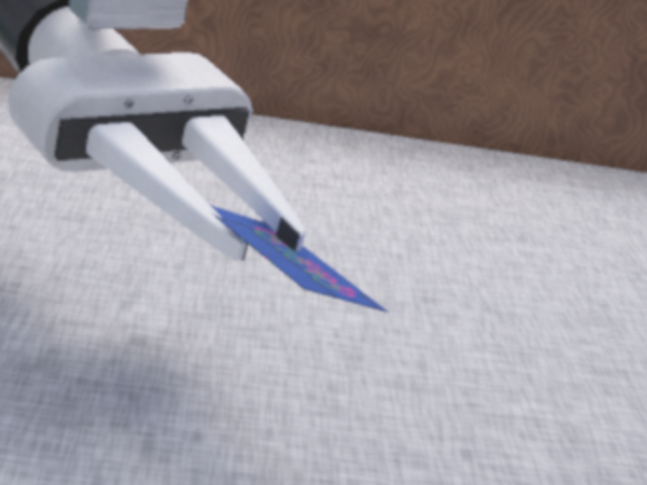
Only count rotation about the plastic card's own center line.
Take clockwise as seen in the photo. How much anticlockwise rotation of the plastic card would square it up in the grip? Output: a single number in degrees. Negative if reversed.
21
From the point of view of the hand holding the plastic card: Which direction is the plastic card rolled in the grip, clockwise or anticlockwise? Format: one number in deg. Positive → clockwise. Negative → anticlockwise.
-21
